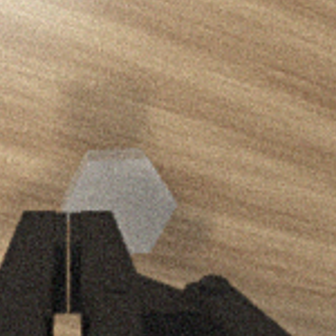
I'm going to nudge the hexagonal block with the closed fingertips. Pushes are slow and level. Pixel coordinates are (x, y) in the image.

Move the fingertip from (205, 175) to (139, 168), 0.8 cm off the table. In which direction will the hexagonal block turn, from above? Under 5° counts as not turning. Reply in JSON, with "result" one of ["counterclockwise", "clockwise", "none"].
{"result": "counterclockwise"}
